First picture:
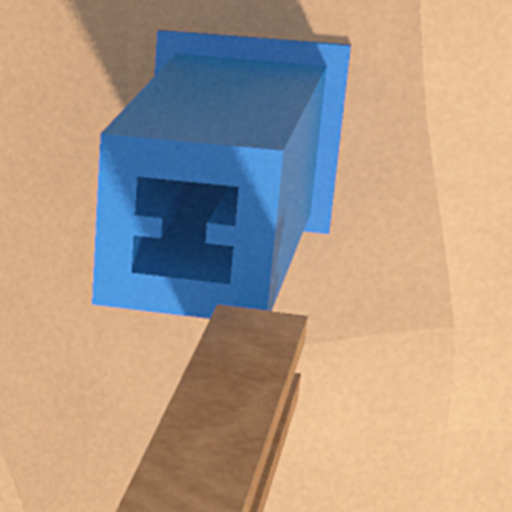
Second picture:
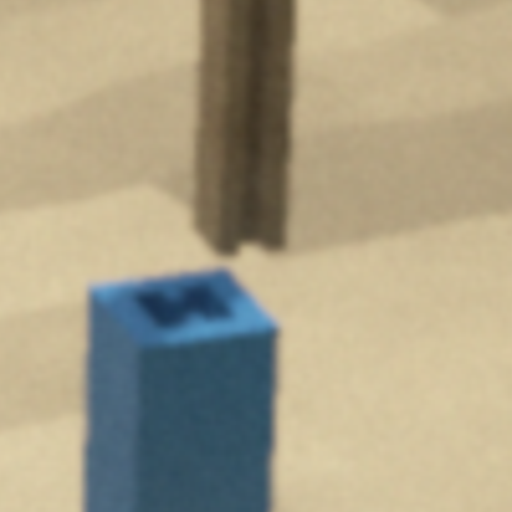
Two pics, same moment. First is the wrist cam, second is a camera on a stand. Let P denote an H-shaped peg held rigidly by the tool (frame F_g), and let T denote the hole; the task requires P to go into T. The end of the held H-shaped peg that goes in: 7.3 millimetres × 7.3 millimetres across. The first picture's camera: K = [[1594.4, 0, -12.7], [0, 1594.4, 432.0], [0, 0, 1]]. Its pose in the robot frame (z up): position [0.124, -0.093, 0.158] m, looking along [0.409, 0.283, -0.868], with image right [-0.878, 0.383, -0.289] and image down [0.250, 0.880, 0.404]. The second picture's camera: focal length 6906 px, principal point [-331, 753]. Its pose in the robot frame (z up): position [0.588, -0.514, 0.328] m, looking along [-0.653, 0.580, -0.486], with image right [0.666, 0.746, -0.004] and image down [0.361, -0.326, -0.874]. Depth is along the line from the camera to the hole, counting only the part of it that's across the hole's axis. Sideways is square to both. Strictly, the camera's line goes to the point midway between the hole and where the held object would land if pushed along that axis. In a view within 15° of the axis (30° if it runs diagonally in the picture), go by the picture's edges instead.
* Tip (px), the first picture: [258, 350]
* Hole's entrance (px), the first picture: [183, 230]
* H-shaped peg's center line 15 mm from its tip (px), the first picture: [229, 424]
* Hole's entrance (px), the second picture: [183, 306]
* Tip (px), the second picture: [239, 242]
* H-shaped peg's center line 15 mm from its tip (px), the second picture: [244, 104]
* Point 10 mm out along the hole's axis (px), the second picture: [186, 213]
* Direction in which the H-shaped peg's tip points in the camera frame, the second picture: [0.00, 0.87, 0.49]
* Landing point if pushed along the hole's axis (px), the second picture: [238, 265]
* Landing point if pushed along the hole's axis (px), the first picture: [262, 339]
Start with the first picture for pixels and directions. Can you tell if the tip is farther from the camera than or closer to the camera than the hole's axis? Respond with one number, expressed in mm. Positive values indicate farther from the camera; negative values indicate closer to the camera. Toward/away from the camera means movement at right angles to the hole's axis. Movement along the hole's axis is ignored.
5.6
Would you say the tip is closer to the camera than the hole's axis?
No
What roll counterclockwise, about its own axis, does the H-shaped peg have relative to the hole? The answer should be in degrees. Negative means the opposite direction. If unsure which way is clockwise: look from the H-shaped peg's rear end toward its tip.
0
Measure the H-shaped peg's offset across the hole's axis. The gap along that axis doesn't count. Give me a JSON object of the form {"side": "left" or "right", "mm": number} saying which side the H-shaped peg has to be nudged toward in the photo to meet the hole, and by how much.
{"side": "left", "mm": 9.8}
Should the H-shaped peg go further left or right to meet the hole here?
left
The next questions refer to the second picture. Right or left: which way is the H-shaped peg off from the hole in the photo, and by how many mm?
Right, 5.3 mm
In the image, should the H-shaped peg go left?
Yes
